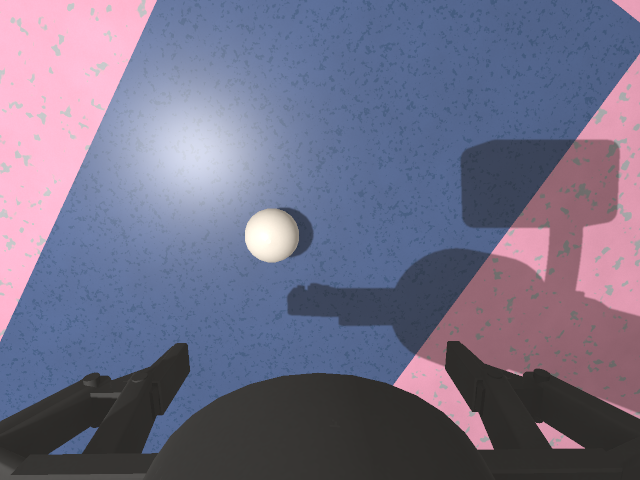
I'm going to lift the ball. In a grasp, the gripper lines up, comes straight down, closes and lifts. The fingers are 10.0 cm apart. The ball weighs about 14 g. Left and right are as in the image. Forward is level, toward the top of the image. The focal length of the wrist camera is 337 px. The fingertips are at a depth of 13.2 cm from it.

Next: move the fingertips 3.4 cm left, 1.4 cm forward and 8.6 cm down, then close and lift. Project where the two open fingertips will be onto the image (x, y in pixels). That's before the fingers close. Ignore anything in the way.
[184, 262] and [343, 261]

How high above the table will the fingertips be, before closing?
2.9 cm

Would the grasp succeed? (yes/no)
no

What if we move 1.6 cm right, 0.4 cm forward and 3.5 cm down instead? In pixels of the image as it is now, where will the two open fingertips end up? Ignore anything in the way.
[247, 310] and [451, 308]

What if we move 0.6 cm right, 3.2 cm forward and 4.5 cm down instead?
[230, 250] and [430, 249]
